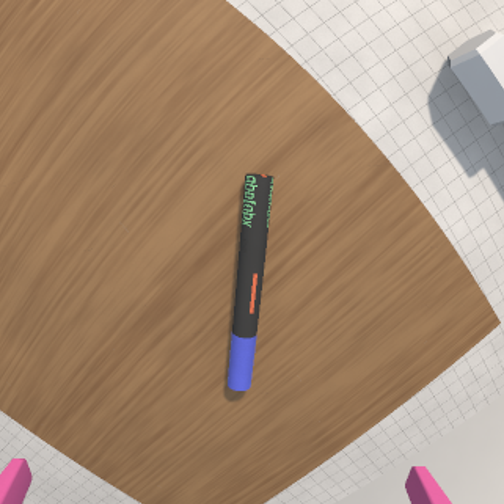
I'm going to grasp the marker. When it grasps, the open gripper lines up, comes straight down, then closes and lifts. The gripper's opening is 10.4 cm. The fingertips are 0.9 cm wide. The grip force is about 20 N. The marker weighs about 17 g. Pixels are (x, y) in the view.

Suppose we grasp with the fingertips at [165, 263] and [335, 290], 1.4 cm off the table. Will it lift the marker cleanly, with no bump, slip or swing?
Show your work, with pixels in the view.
Way in: clear.
The fingers overlap it by 0.2 cm from their tips.
They meet a corner or a slope.
That's too steep for friction to hold.
Answer: No
